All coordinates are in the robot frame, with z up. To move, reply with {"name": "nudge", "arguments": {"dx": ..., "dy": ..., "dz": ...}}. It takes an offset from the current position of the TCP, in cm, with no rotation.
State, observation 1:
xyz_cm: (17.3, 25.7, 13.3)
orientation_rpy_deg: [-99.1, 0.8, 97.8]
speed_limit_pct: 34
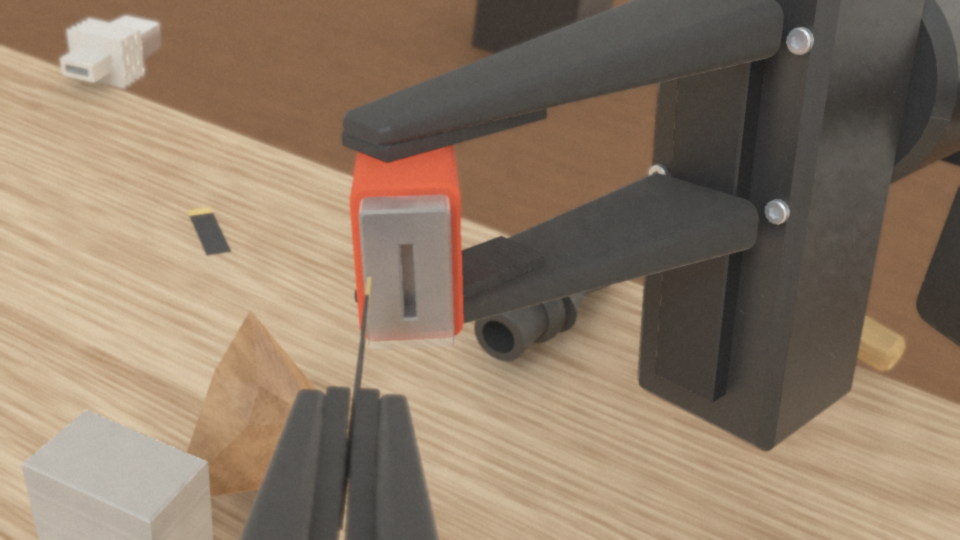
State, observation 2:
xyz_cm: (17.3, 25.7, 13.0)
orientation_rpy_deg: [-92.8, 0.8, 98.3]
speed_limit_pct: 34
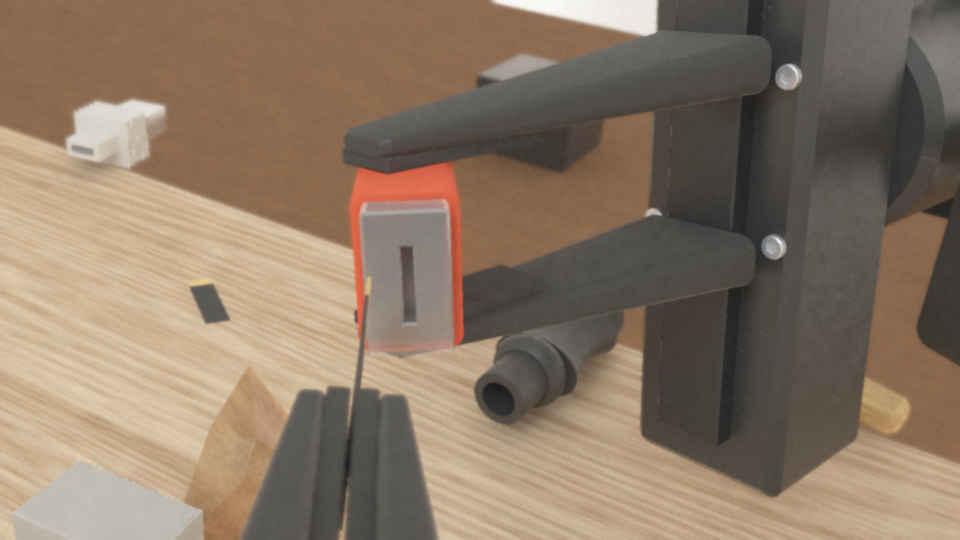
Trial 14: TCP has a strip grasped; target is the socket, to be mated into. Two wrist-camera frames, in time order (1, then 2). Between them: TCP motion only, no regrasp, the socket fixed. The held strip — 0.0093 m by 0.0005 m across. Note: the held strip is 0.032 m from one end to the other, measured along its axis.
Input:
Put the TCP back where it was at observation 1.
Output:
{"name": "nudge", "arguments": {"dx": 0.0, "dy": 0.0, "dz": 0.3}}

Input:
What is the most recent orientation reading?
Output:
[-92.8, 0.8, 98.3]

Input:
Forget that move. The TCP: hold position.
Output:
{"name": "nudge", "arguments": {"dx": 0.0, "dy": 0.0, "dz": 0.0}}
